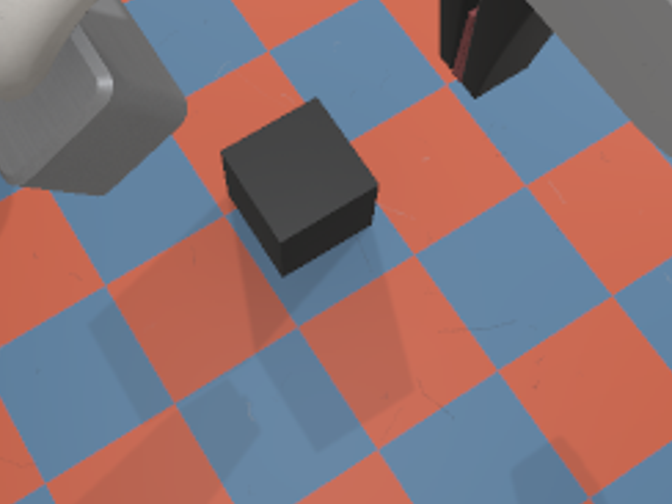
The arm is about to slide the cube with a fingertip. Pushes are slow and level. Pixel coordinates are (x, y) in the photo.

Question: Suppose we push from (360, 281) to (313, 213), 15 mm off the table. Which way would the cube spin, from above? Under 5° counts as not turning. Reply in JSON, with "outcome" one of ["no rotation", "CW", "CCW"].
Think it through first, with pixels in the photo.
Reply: In the photo, it goes mostly up.
The center of mass is at (299, 189).
The push's line passes through the center of mass.
Pushing up, through the center of mass, slides it with almost no turn.
Answer: {"outcome": "no rotation"}
